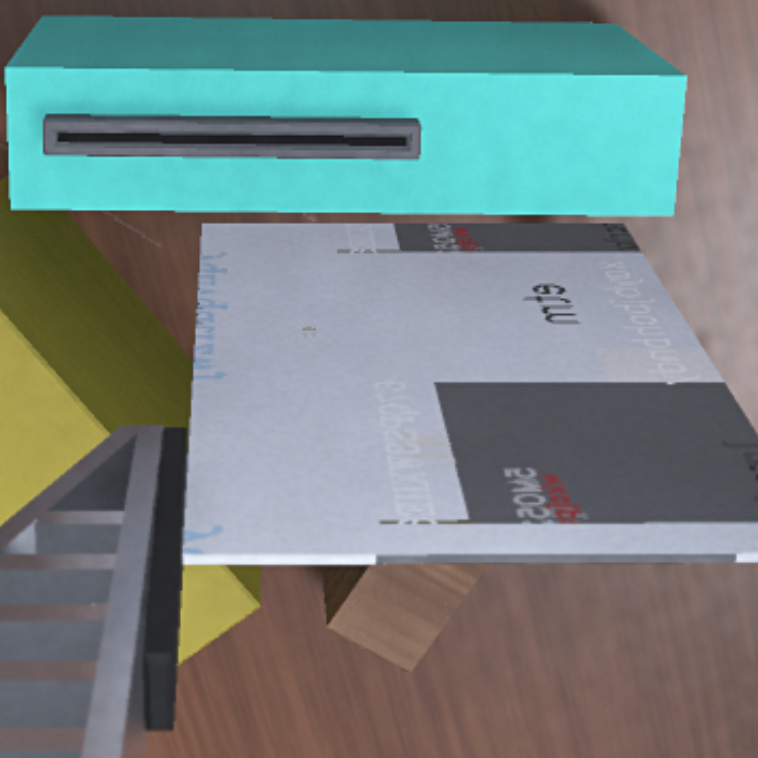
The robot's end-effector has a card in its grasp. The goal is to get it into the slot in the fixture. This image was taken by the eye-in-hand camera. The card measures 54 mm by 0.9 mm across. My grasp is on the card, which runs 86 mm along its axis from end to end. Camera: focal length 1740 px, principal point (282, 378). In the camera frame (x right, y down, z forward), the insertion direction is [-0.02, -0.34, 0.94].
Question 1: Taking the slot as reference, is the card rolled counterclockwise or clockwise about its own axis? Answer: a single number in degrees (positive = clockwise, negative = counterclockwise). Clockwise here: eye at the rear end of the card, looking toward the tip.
-1

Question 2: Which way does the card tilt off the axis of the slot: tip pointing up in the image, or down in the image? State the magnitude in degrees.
4 degrees up

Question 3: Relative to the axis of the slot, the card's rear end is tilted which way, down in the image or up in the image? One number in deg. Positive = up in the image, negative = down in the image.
-4

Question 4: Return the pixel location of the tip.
(413, 226)

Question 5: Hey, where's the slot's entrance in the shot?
(232, 140)

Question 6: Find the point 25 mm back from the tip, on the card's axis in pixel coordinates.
(433, 296)

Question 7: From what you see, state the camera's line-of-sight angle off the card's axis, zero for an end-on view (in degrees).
19

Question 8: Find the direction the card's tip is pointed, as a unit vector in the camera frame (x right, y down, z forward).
[-0.02, -0.40, 0.92]

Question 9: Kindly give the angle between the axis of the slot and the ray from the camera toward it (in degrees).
12

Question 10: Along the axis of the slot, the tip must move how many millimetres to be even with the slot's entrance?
Can't tell exactly when looking along the axis: about 39 to 67 mm. A side view would settle it.

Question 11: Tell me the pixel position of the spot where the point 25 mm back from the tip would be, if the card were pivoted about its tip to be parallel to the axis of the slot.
(433, 283)

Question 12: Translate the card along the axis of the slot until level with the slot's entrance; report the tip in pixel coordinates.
(382, 139)
